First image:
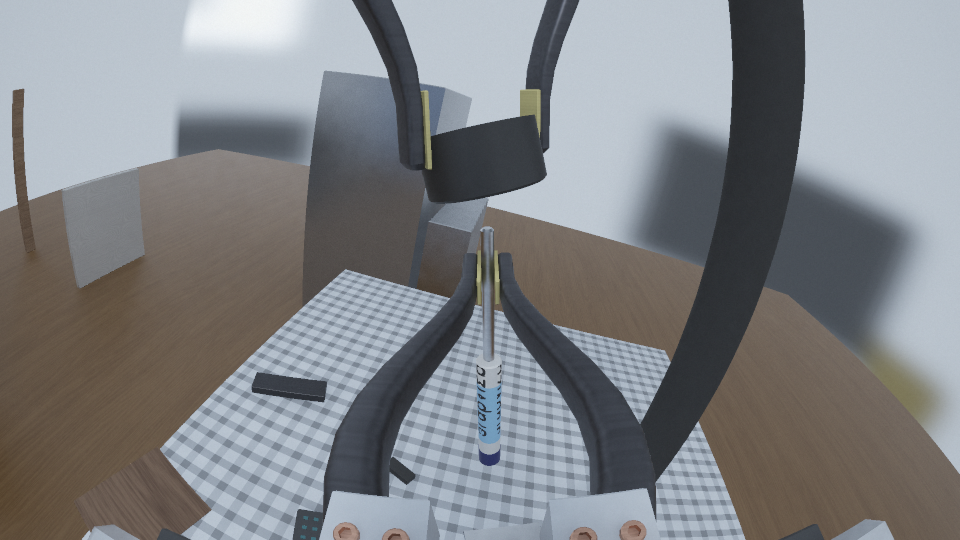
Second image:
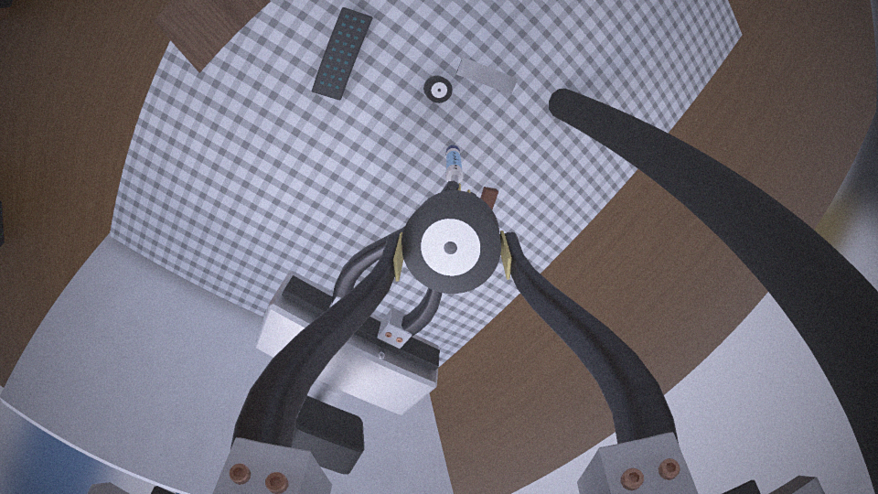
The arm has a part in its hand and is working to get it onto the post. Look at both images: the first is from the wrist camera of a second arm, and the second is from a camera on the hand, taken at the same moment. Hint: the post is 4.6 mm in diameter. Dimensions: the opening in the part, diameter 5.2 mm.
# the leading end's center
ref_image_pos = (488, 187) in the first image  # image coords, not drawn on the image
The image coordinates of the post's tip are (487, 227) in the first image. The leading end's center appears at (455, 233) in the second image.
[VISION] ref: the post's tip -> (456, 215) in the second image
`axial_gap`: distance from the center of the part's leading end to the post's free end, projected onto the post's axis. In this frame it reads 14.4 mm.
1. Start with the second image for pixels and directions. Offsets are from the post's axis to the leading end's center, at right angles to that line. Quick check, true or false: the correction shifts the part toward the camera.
True

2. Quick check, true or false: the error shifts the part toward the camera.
False

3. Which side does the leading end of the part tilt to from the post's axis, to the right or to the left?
Right

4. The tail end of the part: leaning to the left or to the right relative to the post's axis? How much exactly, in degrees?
Left, 6°

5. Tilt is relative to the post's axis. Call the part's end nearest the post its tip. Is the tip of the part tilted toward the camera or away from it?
away

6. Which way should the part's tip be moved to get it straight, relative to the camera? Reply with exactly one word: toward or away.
toward

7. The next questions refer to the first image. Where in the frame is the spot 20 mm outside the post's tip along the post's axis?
(486, 168)

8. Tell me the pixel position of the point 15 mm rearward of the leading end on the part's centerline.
(477, 141)

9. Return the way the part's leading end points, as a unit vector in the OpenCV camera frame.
[0.22, 0.92, 0.31]

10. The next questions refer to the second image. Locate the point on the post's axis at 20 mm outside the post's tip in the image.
(457, 234)

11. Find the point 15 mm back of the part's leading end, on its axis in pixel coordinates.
(451, 244)

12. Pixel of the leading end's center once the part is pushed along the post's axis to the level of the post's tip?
(454, 219)

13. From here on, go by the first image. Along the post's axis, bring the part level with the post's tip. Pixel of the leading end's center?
(488, 230)
